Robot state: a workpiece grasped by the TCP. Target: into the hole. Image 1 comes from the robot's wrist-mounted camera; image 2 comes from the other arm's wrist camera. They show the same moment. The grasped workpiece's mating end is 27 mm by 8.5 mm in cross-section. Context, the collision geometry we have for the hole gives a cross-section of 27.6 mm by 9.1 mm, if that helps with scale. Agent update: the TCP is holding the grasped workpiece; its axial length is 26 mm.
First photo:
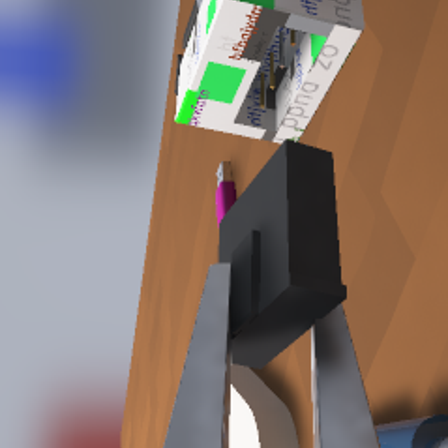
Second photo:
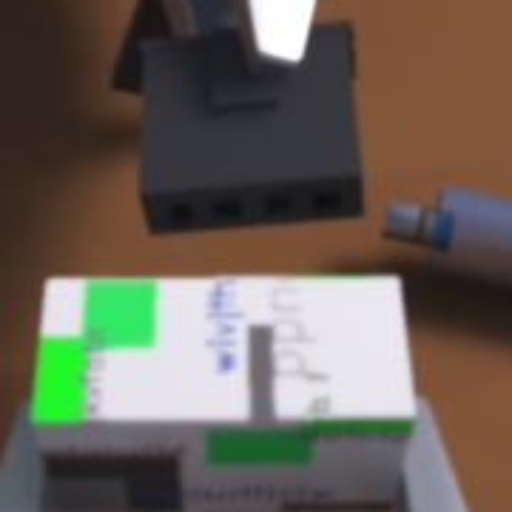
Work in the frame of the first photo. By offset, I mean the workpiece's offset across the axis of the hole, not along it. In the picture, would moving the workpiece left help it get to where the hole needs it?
No
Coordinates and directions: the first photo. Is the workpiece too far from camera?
Yes
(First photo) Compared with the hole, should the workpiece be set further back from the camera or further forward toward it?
Further forward
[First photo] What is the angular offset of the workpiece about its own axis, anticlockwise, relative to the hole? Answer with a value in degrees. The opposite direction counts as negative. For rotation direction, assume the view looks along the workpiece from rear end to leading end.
-7
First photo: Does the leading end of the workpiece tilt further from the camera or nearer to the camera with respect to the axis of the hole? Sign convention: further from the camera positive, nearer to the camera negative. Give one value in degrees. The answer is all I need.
0
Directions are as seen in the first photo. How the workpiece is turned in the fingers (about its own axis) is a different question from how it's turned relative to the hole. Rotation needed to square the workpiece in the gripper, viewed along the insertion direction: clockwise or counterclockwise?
Counterclockwise
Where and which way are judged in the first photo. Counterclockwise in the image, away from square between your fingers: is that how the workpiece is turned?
No
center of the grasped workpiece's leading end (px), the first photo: (272, 187)
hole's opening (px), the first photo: (277, 82)
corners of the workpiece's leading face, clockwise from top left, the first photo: (285, 137), (332, 151), (261, 230), (219, 220)
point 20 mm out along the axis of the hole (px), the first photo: (278, 169)
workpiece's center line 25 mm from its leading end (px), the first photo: (273, 322)
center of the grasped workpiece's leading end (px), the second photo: (253, 207)
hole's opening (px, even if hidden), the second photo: (222, 356)
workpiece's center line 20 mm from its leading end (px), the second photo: (249, 88)
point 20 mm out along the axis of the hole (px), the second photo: (221, 213)
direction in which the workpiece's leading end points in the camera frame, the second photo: [0.00, 0.78, -0.63]
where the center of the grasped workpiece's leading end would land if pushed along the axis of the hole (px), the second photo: (257, 358)
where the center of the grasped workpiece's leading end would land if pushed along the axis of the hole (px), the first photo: (272, 96)
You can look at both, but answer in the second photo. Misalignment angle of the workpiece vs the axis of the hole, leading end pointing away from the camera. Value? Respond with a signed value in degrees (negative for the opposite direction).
0
